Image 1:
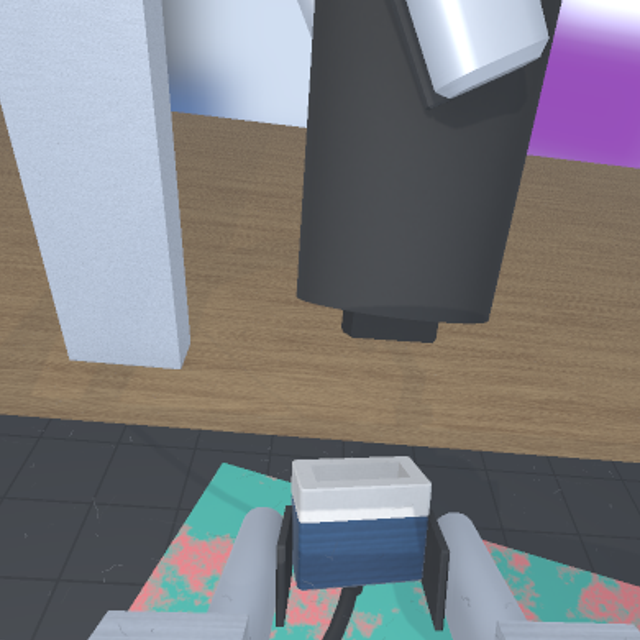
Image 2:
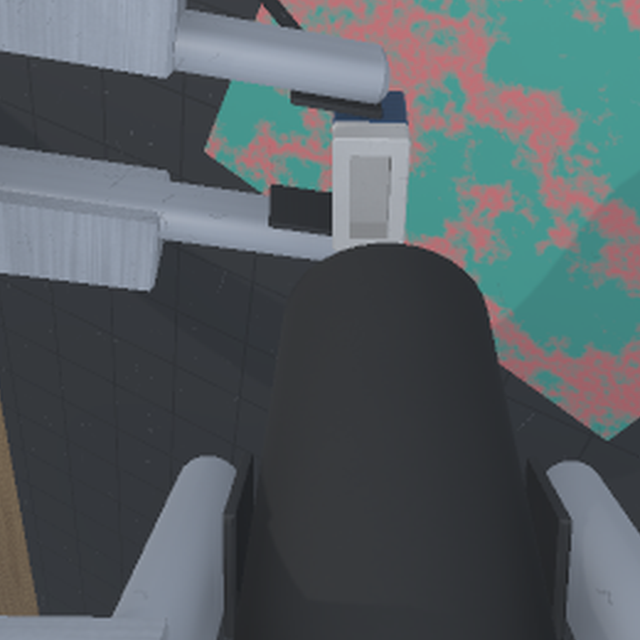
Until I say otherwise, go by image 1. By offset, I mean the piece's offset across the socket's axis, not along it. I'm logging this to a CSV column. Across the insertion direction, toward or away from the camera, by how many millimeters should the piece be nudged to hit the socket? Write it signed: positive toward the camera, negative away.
4

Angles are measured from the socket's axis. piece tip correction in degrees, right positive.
4

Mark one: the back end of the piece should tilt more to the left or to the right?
left

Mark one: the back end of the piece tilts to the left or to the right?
right

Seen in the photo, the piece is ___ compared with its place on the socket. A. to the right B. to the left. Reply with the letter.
A

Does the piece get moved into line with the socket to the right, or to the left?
left

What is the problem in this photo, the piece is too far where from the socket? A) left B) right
B
